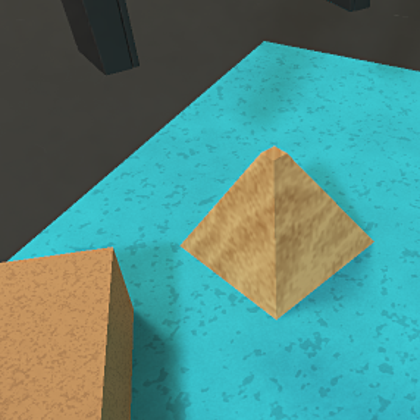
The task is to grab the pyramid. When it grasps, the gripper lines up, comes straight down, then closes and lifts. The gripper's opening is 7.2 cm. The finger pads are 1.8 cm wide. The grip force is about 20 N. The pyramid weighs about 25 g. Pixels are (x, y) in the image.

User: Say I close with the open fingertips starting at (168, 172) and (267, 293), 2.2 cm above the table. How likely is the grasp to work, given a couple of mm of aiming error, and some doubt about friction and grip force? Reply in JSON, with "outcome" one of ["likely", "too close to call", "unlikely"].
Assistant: {"outcome": "unlikely"}
